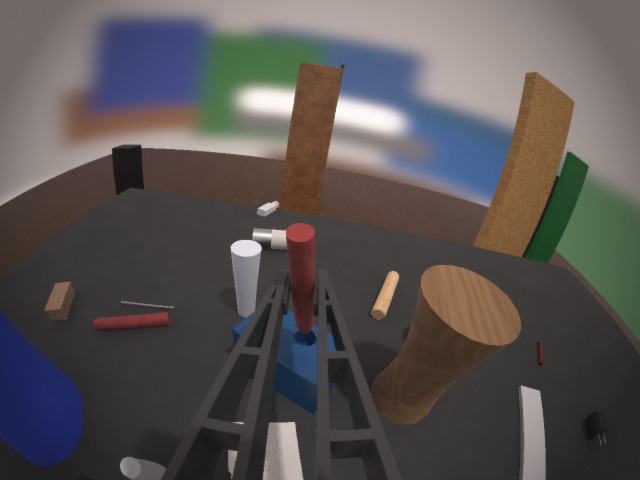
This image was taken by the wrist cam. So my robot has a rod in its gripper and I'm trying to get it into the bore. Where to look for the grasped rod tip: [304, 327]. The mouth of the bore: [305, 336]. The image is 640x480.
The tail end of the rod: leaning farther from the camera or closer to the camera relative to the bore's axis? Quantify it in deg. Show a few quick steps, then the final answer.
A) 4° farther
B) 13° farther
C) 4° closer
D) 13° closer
If it were straight, the rod would be seen about 41° from end-on
It's seen about 28° from end-on
Its tail end leans 41 - 28 = 13° closer to the camera, so its lower end points farther from the camera
Answer: D
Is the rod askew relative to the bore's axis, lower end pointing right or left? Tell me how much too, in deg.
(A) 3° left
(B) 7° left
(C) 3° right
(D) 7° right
D
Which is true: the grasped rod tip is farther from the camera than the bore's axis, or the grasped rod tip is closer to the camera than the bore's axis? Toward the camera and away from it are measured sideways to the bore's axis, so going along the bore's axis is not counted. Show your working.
Lower end at [304, 327], bore at [305, 336]
Gap along the axis ≈ 15.6 mm
Pushed straight in, it lands at [302, 342]
Its miss has a component of 6.3 px closer to the camera
Scale that way ≈ 1.11 px/mm
Offset = 6.3 / 1.11 = 5.7 mm
Answer: Closer
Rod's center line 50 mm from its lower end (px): [302, 278]
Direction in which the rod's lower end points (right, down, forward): [-0.02, 0.74, 0.67]
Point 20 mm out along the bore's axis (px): [309, 317]
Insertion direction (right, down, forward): [-0.17, 0.86, 0.48]
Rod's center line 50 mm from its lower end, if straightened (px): [317, 265]
